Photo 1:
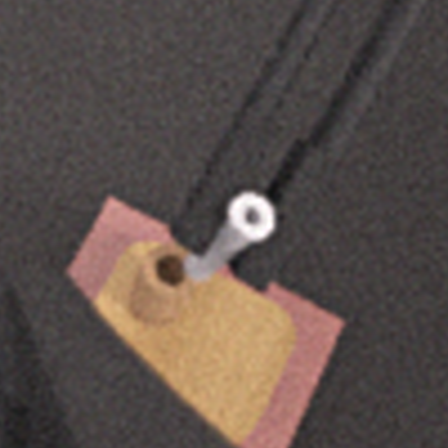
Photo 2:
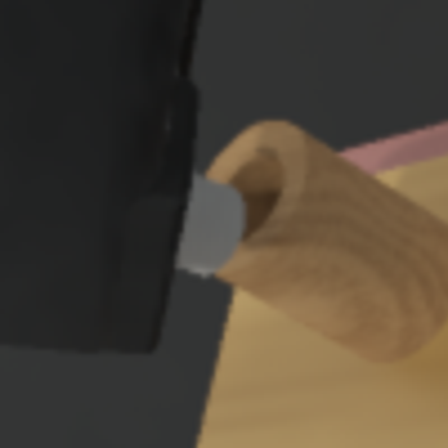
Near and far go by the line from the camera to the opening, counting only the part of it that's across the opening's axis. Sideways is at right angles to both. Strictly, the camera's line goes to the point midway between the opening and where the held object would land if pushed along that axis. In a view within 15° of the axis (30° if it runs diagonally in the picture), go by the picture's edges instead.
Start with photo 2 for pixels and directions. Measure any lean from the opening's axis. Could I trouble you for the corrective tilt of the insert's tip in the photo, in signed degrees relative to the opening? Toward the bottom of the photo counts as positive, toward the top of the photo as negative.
+9°

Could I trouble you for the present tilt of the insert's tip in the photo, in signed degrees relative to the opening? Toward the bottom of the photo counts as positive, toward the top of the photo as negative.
-9°

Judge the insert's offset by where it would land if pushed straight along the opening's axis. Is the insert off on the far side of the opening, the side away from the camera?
No

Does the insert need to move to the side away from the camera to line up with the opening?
Yes

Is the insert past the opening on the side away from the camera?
No

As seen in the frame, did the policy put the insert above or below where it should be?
Below
